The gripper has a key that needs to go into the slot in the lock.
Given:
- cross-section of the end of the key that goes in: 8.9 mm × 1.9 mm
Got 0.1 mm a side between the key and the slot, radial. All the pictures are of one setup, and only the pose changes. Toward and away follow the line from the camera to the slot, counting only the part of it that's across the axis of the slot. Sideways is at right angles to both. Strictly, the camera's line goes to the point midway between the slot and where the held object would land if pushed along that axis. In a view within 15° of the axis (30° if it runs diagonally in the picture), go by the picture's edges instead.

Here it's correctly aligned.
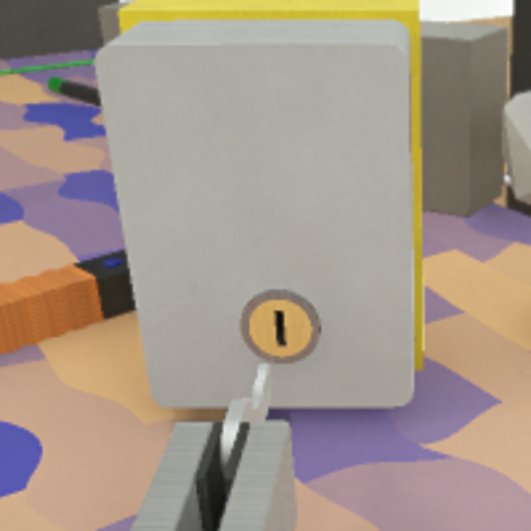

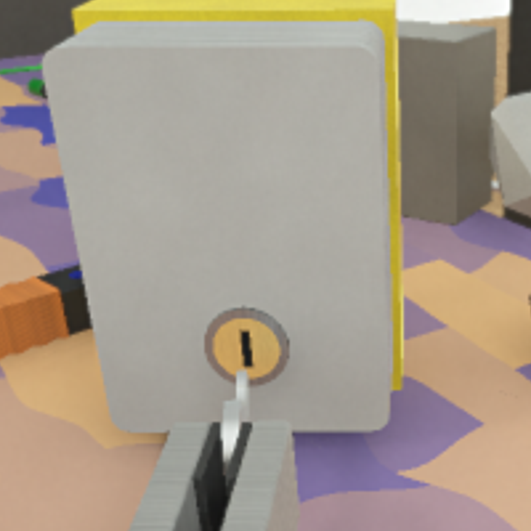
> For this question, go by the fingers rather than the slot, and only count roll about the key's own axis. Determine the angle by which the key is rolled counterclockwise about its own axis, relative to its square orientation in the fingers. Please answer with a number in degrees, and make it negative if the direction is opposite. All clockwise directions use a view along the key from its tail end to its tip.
0
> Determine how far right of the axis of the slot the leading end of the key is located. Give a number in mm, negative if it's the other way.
1.6
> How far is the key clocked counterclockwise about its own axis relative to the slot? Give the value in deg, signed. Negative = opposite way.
0
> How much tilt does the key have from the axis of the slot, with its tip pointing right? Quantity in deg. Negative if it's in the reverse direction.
-6
